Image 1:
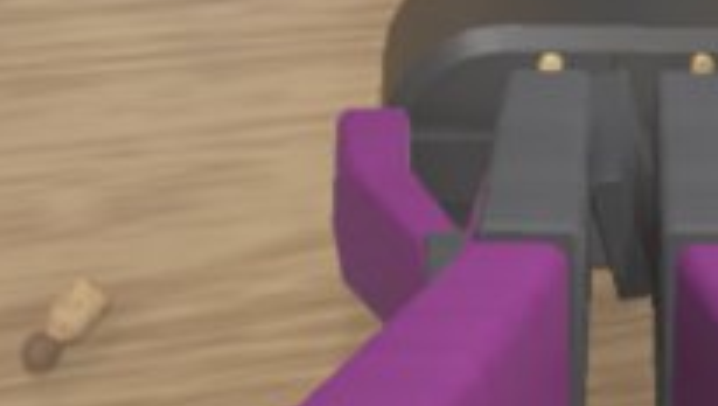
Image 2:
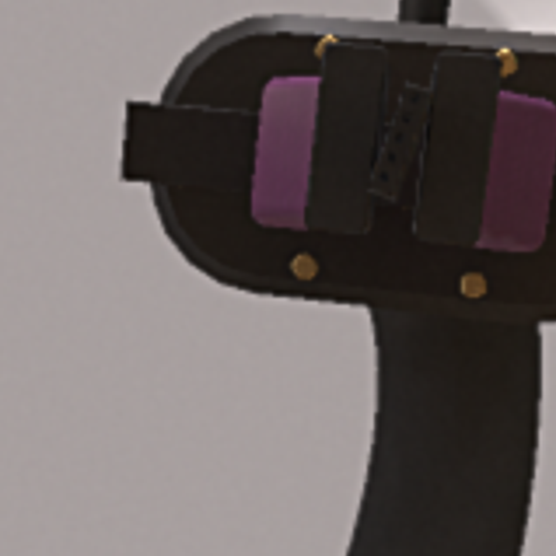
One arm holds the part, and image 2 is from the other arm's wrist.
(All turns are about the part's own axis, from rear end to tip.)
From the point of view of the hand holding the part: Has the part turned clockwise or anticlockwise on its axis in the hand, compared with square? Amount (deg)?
14 deg anticlockwise
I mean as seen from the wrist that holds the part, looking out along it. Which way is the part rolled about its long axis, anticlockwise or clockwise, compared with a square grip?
anticlockwise
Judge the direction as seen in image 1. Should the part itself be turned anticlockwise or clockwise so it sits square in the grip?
clockwise
